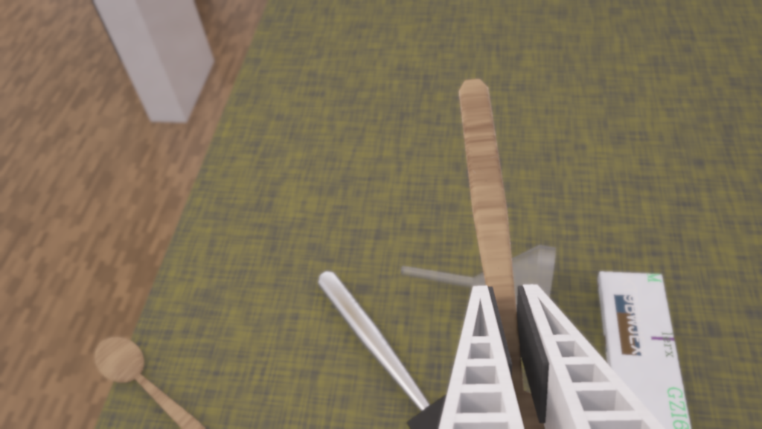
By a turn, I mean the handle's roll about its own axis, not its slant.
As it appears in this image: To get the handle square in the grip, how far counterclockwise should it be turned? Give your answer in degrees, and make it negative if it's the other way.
-4
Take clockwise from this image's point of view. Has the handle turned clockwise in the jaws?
no
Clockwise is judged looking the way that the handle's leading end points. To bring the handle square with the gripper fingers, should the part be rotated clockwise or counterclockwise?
clockwise
